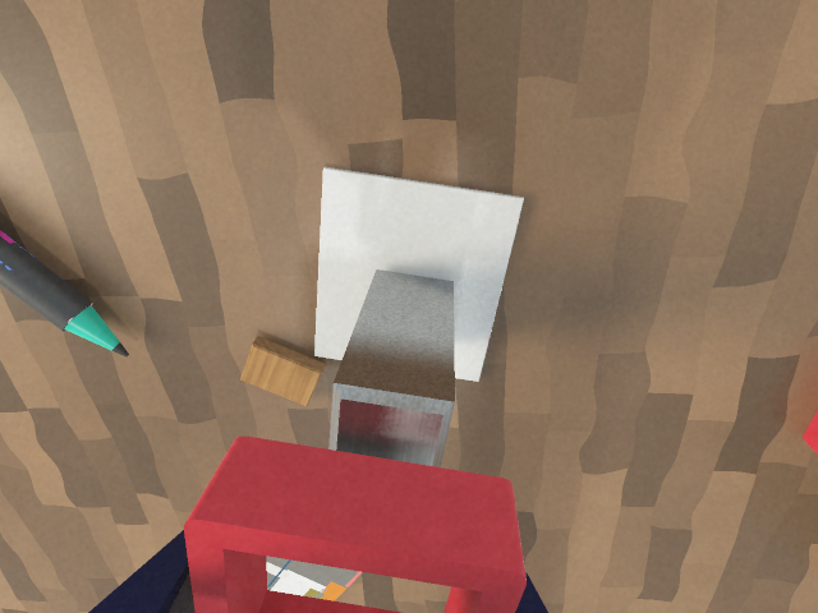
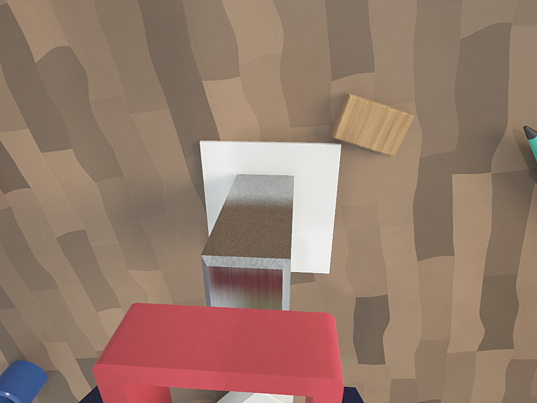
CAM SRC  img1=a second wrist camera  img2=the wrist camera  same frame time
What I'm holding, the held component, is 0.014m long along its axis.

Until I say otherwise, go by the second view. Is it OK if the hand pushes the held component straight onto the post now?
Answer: Yes. It's lined up and straight, so push it straight on.
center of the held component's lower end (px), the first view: [361, 547]
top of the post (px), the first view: [386, 445]
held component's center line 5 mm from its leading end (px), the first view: [355, 577]
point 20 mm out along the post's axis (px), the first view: [371, 531]
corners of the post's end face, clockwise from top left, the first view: [340, 398], [443, 414], [427, 487], [334, 473]
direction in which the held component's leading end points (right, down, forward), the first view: [0.08, -0.45, 0.89]
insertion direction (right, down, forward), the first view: [0.08, -0.45, 0.89]
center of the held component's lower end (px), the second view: [235, 376]
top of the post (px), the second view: [245, 297]
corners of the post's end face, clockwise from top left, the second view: [207, 266], [282, 269], [281, 325], [213, 321]
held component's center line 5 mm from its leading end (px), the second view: [231, 398]
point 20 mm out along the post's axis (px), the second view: [233, 358]
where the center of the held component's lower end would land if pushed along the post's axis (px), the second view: [249, 299]
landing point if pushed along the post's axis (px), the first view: [381, 441]
